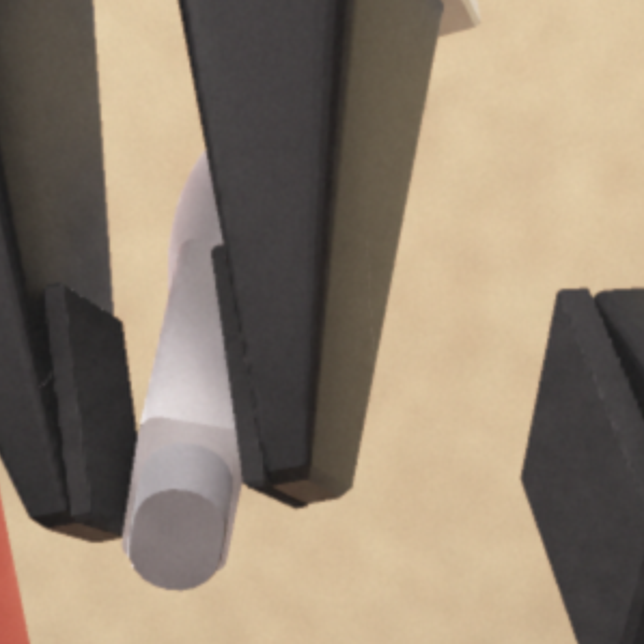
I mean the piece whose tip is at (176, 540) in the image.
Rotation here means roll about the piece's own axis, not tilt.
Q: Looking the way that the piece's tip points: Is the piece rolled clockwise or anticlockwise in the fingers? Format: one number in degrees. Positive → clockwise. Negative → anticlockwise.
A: -26.2
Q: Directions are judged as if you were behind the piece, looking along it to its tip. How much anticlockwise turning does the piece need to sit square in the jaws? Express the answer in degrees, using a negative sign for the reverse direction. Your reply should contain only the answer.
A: -26.2
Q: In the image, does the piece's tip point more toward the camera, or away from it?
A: Toward
